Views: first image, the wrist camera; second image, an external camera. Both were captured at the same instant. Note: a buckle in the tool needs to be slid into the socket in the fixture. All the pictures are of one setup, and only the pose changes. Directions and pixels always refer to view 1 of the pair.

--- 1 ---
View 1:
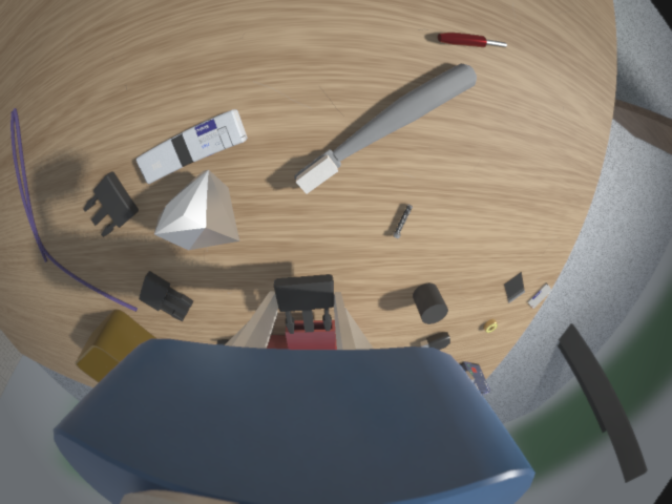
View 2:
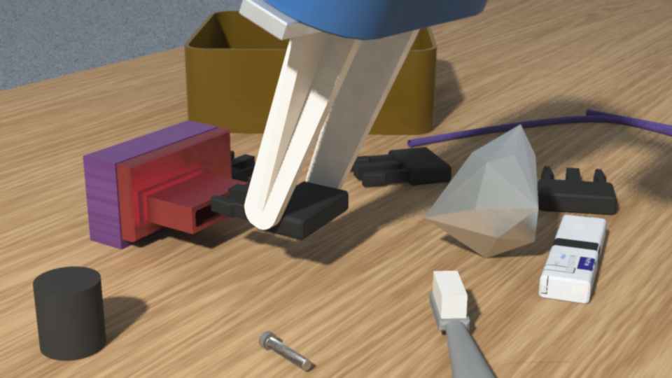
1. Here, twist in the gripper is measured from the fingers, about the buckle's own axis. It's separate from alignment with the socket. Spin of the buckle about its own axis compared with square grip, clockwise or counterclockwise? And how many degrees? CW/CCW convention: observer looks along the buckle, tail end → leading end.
4° counterclockwise

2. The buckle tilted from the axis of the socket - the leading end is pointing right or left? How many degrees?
2° right

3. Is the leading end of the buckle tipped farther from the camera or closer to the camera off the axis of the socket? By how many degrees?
1° closer

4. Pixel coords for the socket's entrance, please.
(310, 326)

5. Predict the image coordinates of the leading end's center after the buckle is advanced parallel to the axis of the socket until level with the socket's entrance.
(310, 334)

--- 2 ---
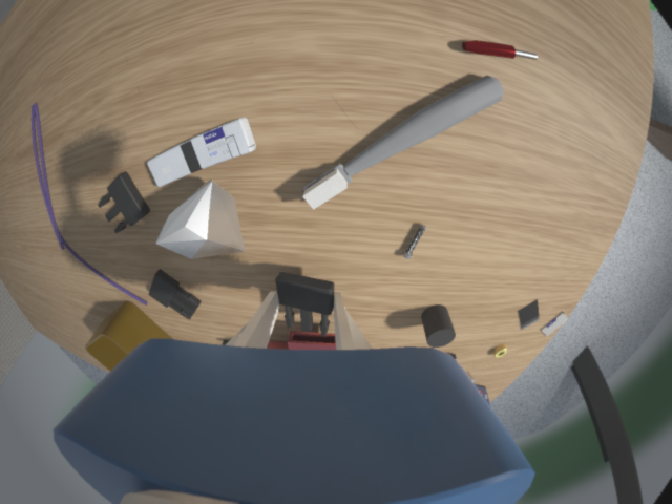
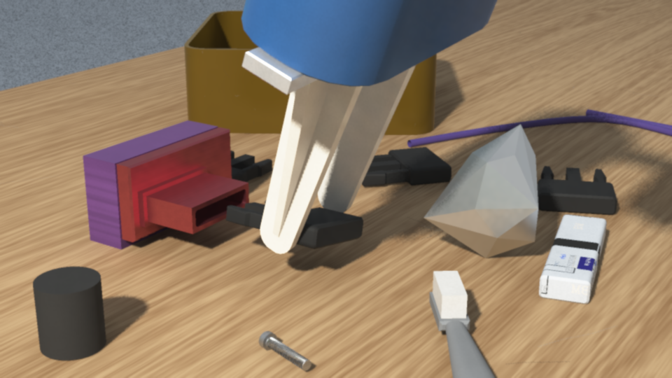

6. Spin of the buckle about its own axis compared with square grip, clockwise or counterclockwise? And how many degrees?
17° clockwise

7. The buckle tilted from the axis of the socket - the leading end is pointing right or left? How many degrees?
0°

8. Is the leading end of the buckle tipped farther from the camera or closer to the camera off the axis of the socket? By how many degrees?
0°

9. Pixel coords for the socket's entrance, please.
(313, 338)

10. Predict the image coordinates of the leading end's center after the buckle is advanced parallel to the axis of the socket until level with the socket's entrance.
(308, 338)
